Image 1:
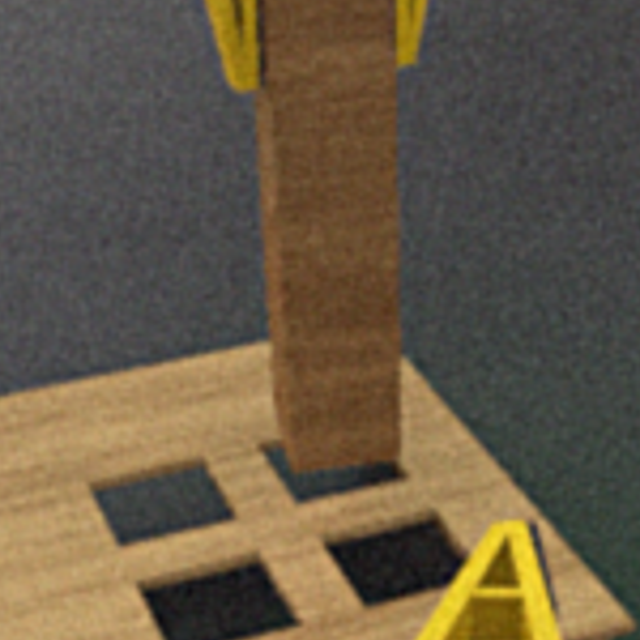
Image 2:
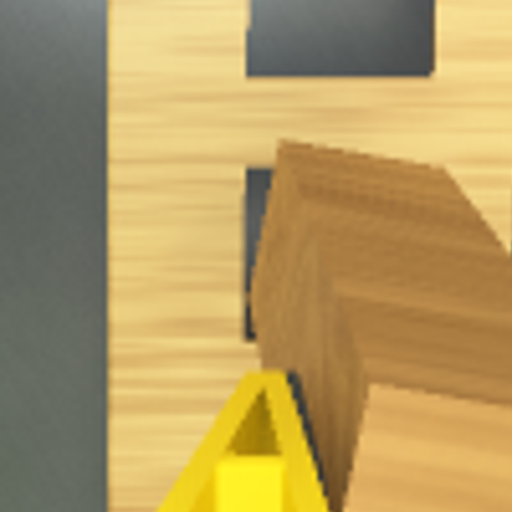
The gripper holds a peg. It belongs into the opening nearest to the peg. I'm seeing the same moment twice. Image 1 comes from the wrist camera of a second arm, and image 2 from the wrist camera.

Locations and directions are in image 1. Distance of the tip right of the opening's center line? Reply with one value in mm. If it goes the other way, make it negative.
1
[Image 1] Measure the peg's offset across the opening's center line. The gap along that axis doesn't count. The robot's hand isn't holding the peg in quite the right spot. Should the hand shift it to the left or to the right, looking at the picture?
It should shift it to the left.
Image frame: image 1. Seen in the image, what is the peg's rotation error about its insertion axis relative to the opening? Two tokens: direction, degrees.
clockwise 10
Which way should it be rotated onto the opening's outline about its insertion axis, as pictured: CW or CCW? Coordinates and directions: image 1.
CCW
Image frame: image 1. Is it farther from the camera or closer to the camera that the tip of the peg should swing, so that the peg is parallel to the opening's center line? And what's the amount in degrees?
0 degrees
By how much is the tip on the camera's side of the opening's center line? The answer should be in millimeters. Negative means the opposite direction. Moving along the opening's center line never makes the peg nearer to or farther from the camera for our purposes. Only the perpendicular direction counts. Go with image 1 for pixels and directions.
4
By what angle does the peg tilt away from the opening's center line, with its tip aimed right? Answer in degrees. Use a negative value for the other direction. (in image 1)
0
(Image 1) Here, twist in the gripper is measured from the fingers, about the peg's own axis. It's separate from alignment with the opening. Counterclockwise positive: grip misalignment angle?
-10°
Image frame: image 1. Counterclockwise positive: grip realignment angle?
+10°
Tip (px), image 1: (337, 437)
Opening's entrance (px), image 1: (332, 460)
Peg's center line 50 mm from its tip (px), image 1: (324, 135)
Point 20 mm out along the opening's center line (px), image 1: (328, 351)
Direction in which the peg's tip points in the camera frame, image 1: [0.02, 0.84, 0.55]
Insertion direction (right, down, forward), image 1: [0.01, 0.84, 0.55]
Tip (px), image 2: (345, 234)
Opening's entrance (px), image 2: (335, 255)
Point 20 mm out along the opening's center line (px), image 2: (351, 301)
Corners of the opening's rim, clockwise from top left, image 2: (244, 165), (430, 166), (423, 344), (242, 343)
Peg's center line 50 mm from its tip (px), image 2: (404, 367)
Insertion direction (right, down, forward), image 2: [0.03, -0.24, 0.97]
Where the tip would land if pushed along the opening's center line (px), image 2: (340, 220)
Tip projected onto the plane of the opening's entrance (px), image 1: (338, 473)
